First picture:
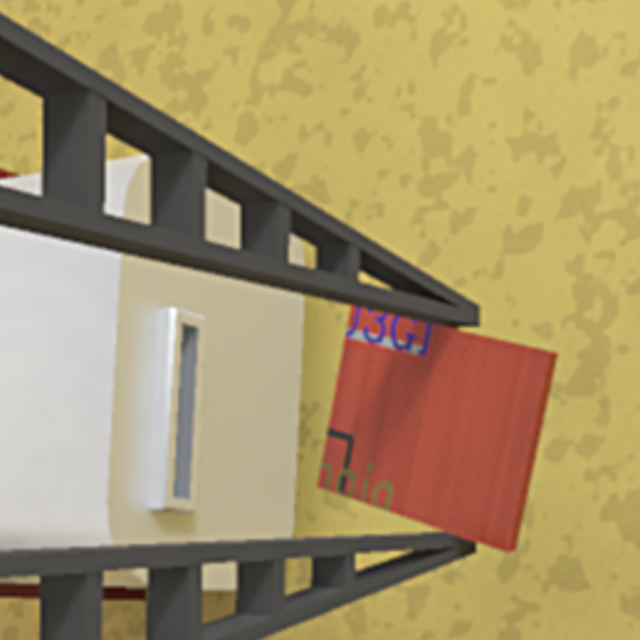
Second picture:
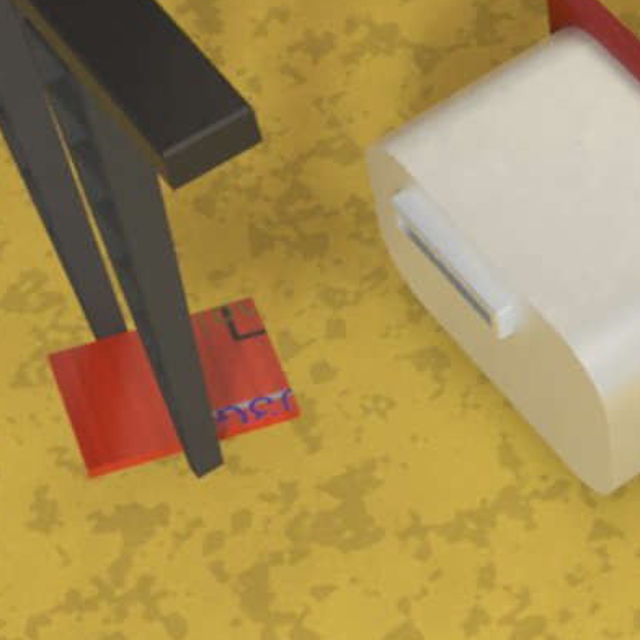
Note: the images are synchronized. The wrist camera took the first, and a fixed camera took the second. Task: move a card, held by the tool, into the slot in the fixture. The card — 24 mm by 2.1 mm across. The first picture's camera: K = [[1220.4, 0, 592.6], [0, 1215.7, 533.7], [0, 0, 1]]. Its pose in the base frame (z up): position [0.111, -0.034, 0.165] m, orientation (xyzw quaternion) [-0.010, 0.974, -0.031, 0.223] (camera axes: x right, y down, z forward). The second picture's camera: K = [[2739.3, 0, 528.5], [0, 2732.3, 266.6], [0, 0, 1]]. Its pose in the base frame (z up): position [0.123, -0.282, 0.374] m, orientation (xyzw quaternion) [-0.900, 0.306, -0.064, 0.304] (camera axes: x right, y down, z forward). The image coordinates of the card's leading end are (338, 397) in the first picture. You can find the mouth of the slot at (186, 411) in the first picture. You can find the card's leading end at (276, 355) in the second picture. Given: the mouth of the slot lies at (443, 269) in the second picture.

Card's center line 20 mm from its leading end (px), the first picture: (454, 430)
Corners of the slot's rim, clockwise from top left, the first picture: (182, 322), (199, 327), (189, 499), (172, 497)
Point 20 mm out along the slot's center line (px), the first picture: (296, 405)
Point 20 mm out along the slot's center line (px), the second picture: (336, 336)
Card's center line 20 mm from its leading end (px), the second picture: (146, 393)
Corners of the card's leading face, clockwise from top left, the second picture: (252, 296), (299, 407), (300, 417), (253, 306)
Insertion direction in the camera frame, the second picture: [0.80, -0.51, 0.30]
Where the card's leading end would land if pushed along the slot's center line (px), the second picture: (440, 253)
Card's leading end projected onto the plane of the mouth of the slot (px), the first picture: (163, 406)
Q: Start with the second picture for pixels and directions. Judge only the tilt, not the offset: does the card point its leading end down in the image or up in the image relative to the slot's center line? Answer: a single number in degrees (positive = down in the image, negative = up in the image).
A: +15.8
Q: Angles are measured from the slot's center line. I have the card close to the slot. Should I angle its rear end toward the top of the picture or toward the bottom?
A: Bottom
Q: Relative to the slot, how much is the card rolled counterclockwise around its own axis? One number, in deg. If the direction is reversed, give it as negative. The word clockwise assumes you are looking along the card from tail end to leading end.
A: +5.2
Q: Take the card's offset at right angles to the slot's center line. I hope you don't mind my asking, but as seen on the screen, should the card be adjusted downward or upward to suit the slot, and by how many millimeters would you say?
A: Downward, 2.4 mm
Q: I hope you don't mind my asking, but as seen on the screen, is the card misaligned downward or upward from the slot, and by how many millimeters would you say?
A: Upward, 2.4 mm
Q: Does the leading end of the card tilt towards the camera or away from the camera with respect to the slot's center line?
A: Towards
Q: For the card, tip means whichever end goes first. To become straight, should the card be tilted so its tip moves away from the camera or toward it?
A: It should be tilted so its tip moves away from the camera.
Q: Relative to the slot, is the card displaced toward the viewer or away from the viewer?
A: Toward the viewer
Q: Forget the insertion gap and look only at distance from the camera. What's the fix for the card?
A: Move it away from the camera.
